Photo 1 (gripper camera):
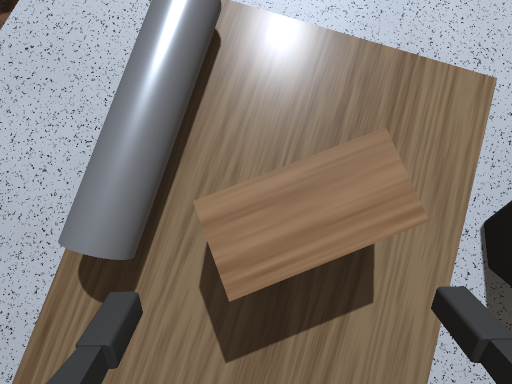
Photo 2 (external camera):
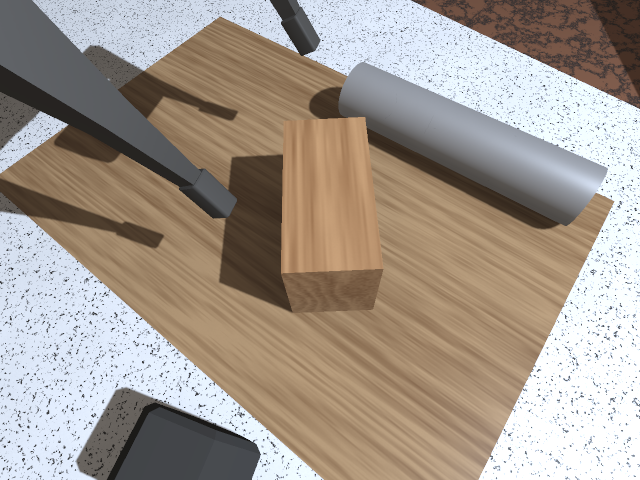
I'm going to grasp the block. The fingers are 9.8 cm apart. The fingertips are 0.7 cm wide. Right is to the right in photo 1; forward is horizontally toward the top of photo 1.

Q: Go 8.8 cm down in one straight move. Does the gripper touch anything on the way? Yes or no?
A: Yes
